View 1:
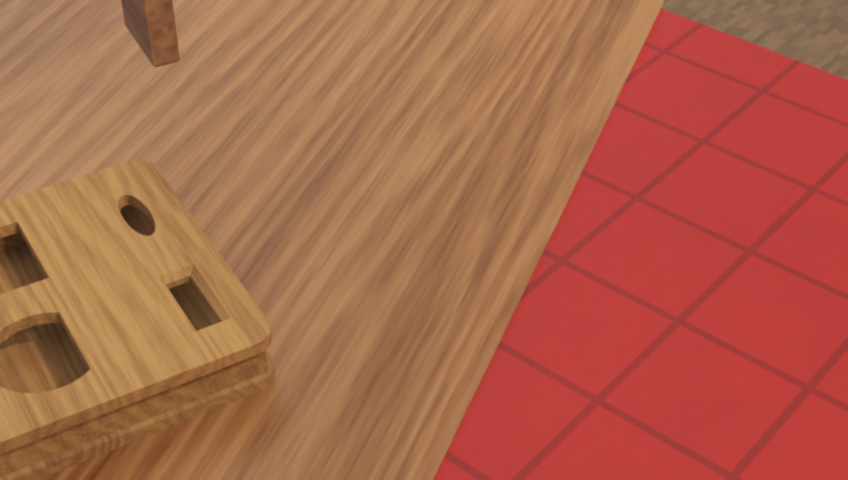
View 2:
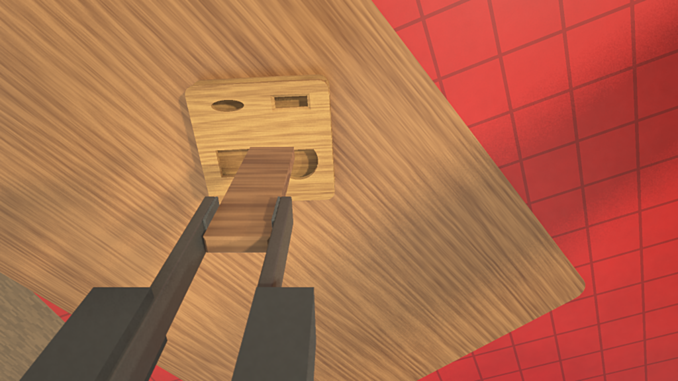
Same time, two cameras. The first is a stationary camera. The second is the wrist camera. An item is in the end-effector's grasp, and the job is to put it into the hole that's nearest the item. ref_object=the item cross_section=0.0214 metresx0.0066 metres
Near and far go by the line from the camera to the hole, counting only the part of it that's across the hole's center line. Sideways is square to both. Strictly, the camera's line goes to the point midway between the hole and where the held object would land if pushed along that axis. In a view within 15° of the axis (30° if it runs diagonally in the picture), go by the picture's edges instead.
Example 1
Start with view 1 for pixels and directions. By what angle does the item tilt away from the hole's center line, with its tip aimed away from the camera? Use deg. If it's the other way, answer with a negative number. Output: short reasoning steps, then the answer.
If it were straight, the item would be seen about 60° from end-on
It's seen about 60° from end-on
Its rear end leans 60 - 60 = 0°
Final answer: 0
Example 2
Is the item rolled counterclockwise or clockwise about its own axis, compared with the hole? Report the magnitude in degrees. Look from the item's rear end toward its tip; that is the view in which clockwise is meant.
Clockwise, 3 degrees
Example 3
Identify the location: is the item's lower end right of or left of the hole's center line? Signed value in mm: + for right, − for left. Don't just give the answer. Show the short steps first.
Tip at (152, 45), hole at (192, 297)
Gap along the axis ≈ 82.5 mm
Pushed straight in, it lands at (188, 298)
Its miss has a component of 3.8 px left
Scale that way ≈ 3.6 px/mm
Offset = 3.8 / 3.6 = 1.1 mm
Final answer: -1.1
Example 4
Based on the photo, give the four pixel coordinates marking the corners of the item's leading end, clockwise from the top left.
(130, 29), (148, 24), (175, 62), (156, 67)
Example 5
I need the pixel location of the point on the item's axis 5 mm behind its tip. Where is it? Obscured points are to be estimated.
(149, 27)
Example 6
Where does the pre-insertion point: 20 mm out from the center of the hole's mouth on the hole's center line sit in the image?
(184, 242)
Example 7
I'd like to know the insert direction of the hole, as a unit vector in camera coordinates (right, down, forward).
[-0.01, 0.77, 0.64]
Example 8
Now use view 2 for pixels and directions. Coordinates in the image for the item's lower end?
(272, 152)
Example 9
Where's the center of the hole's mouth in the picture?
(290, 102)
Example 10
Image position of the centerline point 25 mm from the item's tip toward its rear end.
(264, 174)
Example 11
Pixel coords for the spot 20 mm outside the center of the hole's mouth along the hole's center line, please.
(287, 111)
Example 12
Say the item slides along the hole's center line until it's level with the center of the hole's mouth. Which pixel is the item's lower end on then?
(290, 104)
